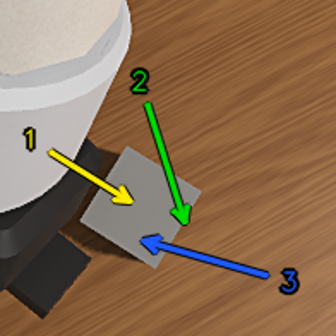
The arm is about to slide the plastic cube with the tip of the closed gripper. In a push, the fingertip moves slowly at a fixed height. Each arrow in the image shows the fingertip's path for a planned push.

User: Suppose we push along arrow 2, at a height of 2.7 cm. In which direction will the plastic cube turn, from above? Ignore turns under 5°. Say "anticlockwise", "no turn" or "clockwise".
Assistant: clockwise

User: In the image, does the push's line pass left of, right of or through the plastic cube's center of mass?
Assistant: Right of it

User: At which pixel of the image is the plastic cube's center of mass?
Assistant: [141, 208]

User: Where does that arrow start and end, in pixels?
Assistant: From [147, 104] to [184, 221]
